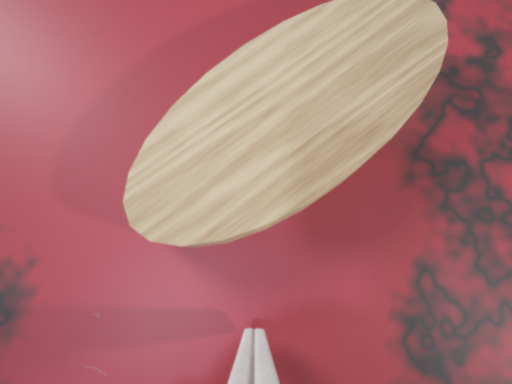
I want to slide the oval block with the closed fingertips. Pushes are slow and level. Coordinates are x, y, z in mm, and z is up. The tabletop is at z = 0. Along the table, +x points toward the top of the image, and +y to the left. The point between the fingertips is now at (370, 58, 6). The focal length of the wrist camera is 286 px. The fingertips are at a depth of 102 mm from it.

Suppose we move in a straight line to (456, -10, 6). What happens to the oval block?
It slides along with almost no turn.
